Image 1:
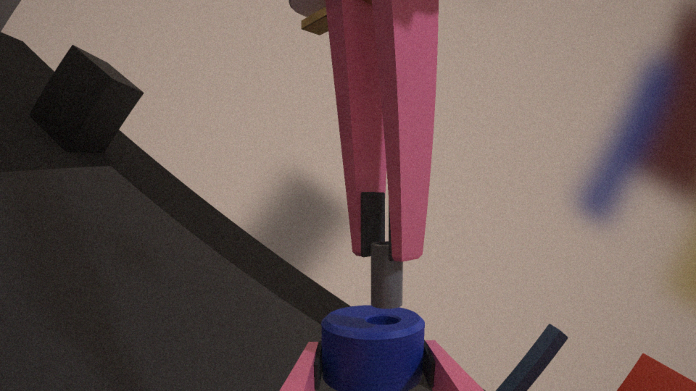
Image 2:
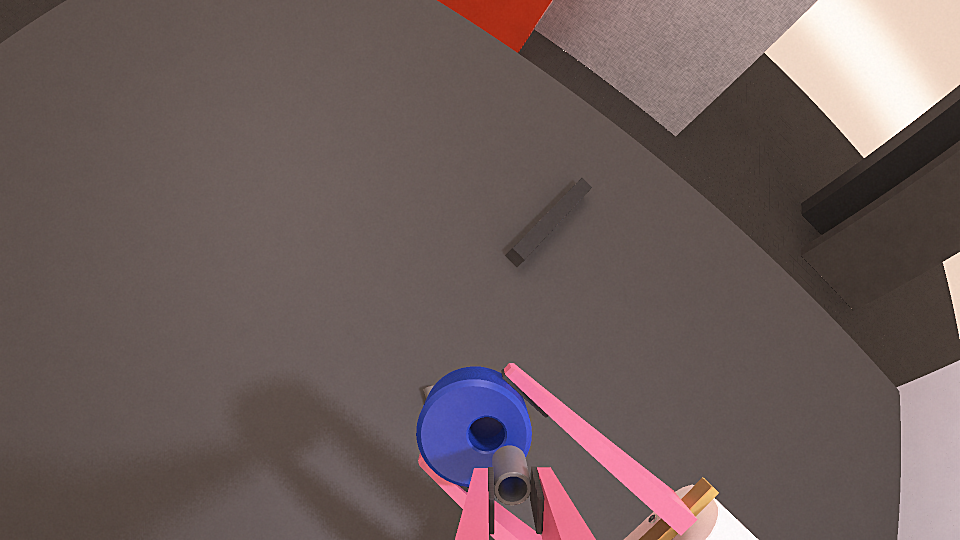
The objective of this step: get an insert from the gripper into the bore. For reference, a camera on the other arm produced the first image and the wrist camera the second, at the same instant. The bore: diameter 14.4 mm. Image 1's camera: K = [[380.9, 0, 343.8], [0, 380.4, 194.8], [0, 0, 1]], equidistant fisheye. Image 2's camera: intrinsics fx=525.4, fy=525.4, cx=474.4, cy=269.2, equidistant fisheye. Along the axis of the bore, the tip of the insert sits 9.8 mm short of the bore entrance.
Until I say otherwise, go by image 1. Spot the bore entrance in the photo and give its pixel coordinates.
[382, 319]

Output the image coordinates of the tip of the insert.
[386, 304]

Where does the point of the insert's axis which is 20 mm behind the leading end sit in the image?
[386, 255]

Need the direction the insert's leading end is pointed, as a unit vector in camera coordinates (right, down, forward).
[0.01, 1.00, 0.00]

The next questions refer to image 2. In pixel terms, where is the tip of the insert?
[508, 460]

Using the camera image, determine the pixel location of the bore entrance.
[486, 435]

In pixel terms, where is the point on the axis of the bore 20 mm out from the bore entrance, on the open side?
[486, 452]

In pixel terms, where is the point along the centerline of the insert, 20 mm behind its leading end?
[511, 483]

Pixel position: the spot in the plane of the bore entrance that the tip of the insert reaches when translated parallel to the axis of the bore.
[507, 451]

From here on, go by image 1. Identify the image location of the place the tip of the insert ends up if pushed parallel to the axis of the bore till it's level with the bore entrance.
[386, 327]

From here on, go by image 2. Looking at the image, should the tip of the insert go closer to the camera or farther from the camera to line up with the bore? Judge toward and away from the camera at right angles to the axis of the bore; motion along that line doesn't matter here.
Closer

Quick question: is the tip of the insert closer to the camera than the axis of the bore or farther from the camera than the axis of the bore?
Farther

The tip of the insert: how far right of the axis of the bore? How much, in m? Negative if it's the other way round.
0.0078

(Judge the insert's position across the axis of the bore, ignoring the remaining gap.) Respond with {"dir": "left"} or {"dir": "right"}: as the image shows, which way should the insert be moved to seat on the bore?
{"dir": "left"}
